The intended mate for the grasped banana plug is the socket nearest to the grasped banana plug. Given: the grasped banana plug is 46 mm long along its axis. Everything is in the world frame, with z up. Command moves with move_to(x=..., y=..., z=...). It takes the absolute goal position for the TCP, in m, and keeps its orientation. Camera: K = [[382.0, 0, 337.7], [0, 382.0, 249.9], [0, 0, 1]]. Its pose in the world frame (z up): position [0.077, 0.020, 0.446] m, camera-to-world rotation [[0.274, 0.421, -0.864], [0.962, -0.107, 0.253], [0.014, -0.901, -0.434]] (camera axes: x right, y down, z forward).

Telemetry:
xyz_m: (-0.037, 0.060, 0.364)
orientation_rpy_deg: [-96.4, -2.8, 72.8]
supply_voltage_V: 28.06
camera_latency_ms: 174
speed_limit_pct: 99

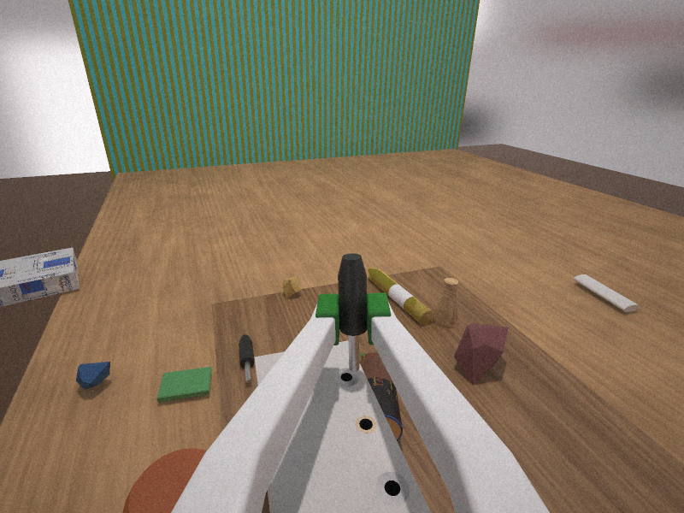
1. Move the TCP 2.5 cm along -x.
move_to(x=-0.062, y=0.060, z=0.364)
